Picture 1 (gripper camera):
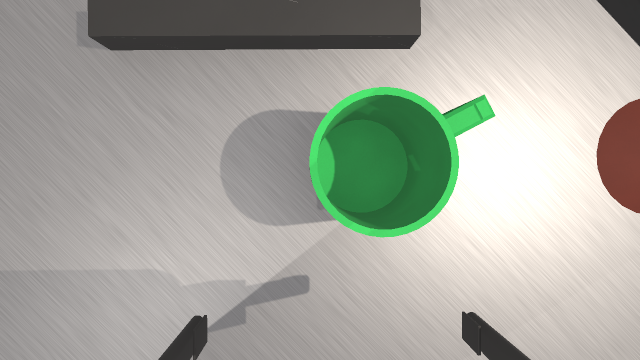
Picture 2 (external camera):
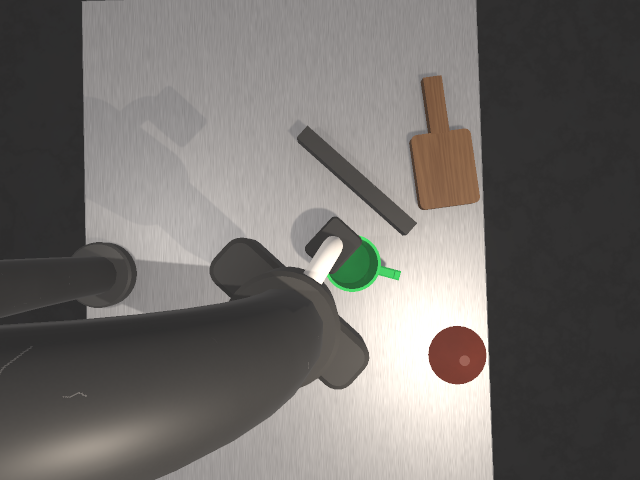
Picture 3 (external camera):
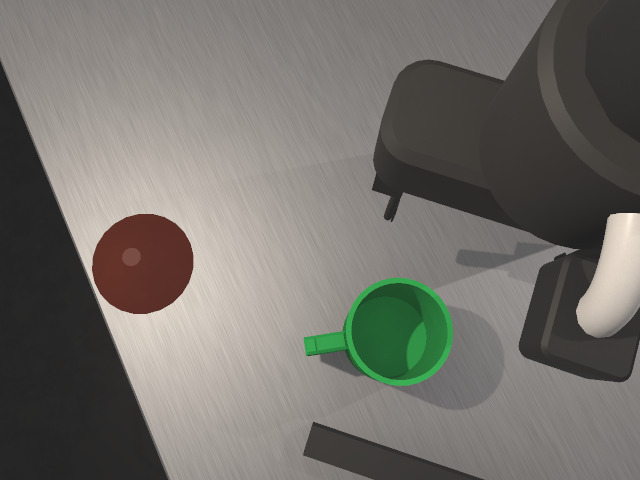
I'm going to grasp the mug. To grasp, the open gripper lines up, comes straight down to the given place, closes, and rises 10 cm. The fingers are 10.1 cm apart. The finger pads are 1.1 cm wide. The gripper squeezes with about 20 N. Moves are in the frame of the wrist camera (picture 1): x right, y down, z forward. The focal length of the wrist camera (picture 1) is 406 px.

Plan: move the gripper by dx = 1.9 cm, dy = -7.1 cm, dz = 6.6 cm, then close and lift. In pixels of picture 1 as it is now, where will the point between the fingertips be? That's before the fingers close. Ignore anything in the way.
(364, 156)

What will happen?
It's held firmly, and lifts cleanly.
